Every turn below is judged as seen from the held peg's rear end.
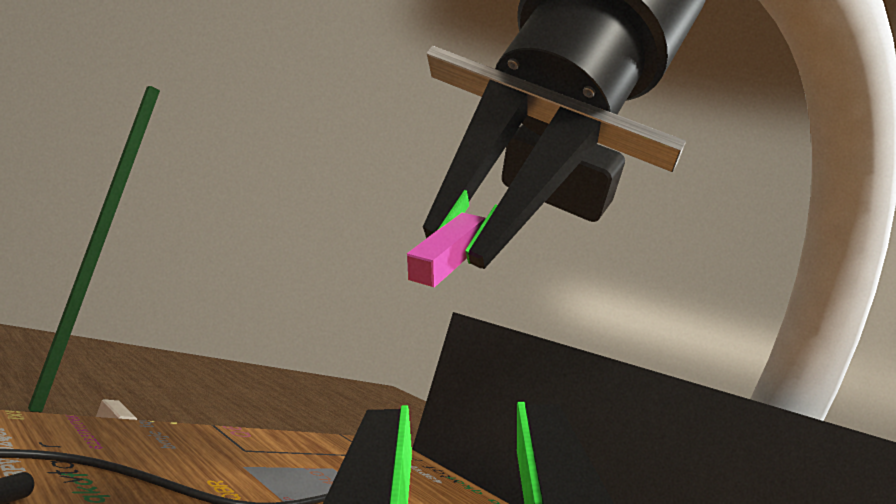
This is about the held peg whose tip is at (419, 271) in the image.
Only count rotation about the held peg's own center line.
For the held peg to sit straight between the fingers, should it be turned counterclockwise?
yes
